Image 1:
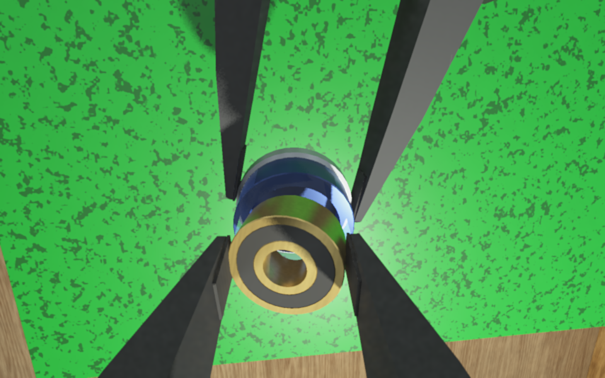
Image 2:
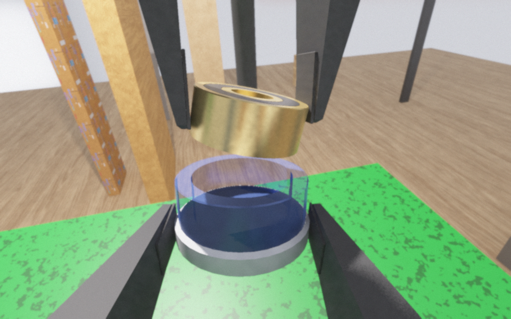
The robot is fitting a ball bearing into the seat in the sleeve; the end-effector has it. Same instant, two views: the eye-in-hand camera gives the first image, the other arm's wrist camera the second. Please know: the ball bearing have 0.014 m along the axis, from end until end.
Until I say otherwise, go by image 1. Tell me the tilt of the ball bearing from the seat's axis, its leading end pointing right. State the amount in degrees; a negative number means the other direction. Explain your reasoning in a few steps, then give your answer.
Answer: Leading end at [293, 243]
10 mm back along its center line: [287, 260]
If it were straight, that would be at [293, 262]
The difference has a component of 5.8 px left
At about 3.25 px/mm, that's 5.8 / 3.25 = 1.8 mm
Its tail end leans asin(1.8 / 10) = 10° that way, so its leading end points right
So: 10
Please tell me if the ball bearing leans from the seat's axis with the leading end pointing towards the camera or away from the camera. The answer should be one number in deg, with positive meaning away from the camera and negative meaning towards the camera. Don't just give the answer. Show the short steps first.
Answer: Leading end at [293, 243]
10 mm back along its center line: [287, 260]
If it were straight, that would be at [293, 262]
The difference has a component of 1.4 px towards the camera
At about 2.57 px/mm, that's 1.4 / 2.57 = 0.5 mm
Its tail end leans asin(0.5 / 10) = 3° that way, so its leading end points away from the camera
So: 3
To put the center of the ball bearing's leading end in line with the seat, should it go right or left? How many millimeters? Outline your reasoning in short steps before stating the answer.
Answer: Leading end at [293, 243], seat at [294, 228]
Gap along the axis ≈ 14.4 mm
Pushed straight in, it lands at [293, 220]
Its miss has a component of 0.5 px left
Scale that way ≈ 2.63 px/mm
Offset = 0.5 / 2.63 = 0.2 mm
So: right, 0.2 mm
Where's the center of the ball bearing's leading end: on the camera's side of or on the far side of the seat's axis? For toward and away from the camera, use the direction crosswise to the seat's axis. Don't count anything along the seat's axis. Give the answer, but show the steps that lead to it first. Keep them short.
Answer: Image 1: leading end at [293, 243], seat at [294, 228]
Image 2: leading end at [244, 137], seat at [242, 174]
Let g be the gap along the axis, d the offset away from image 1's camera, and s the offset to the right in image 1
s ≈ -0.2 mm
In image 1 it looks 5.0 mm out along the axis: 0.55 g + 0.83 d = 5.0
In image 2 it looks 12.0 mm out along the axis: 0.92 g + 0.38 d - 0.06 s = 12.0
Solving: g = 14.5 mm, d = -3.6 mm
So: camera's side
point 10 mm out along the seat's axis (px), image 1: [293, 244]
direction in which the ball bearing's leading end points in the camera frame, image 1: [0.16, -0.39, 0.91]
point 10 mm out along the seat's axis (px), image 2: [242, 147]
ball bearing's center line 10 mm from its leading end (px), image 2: [250, 107]
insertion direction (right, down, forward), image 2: [-0.01, 0.94, 0.33]
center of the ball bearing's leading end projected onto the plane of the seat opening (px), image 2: [244, 178]
